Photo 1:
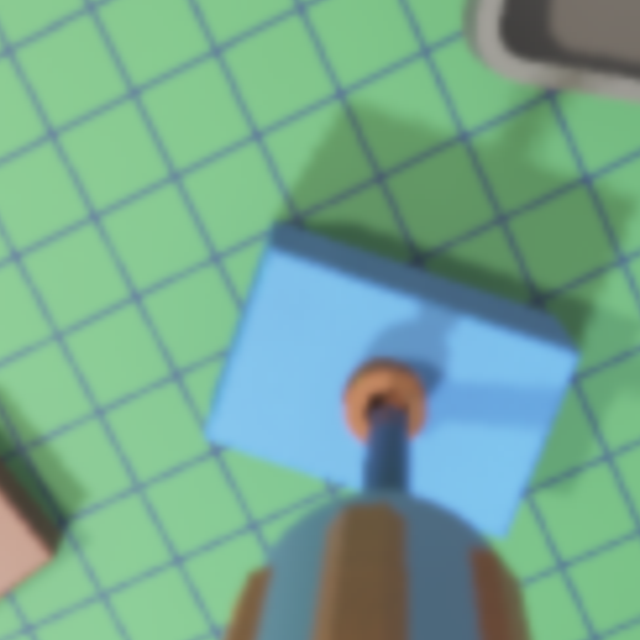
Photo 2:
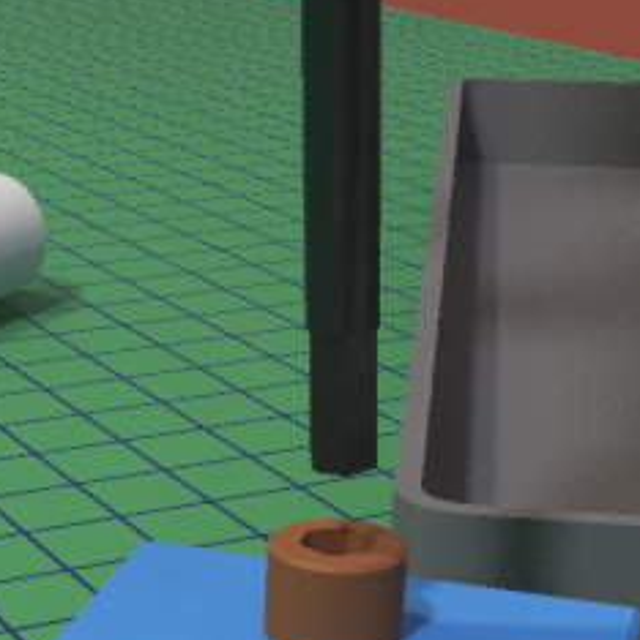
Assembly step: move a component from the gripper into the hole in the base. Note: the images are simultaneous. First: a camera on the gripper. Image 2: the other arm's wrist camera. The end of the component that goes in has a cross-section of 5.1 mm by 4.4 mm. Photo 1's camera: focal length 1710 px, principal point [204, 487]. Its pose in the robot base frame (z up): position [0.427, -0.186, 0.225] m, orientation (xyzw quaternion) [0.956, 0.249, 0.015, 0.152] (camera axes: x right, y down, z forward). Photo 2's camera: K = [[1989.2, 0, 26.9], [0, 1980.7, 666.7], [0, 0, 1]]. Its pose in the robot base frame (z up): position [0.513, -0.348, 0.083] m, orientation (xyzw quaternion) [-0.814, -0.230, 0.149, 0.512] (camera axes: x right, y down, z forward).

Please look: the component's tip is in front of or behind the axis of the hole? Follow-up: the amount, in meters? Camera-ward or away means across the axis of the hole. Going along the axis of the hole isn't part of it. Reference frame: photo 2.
0.000 m
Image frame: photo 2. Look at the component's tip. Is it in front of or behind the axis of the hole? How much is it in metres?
0.000 m
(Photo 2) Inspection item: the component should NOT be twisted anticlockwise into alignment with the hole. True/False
True
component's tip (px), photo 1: [388, 423]
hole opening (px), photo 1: [386, 411]
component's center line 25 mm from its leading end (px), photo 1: [386, 483]
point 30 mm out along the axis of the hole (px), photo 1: [401, 487]
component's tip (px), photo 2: [343, 466]
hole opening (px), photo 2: [338, 541]
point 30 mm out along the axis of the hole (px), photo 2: [366, 110]
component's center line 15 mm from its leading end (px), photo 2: [342, 253]
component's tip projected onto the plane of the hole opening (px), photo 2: [338, 541]
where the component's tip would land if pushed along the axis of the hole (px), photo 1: [386, 411]
